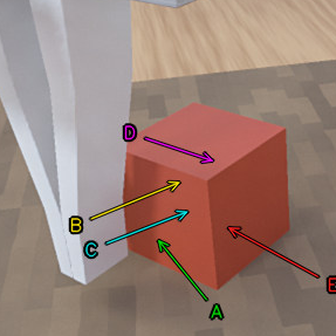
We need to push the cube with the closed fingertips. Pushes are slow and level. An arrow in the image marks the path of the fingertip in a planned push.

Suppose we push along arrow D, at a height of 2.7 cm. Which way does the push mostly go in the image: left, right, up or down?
right

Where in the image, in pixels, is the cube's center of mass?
(204, 190)

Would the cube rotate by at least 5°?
Yes
